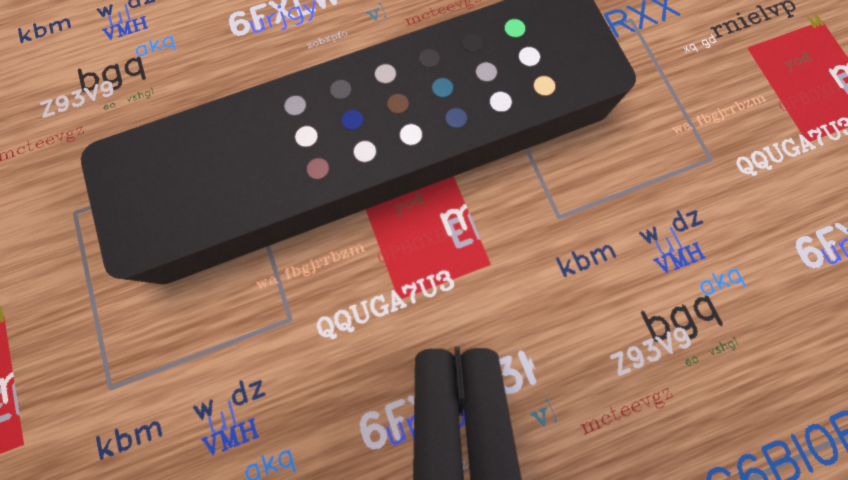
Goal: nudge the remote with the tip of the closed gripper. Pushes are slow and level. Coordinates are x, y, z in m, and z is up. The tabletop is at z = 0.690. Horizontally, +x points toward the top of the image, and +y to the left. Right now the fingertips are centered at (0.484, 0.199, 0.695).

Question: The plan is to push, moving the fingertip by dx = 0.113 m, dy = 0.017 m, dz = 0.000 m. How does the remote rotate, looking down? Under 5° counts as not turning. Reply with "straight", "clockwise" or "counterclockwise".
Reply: counterclockwise
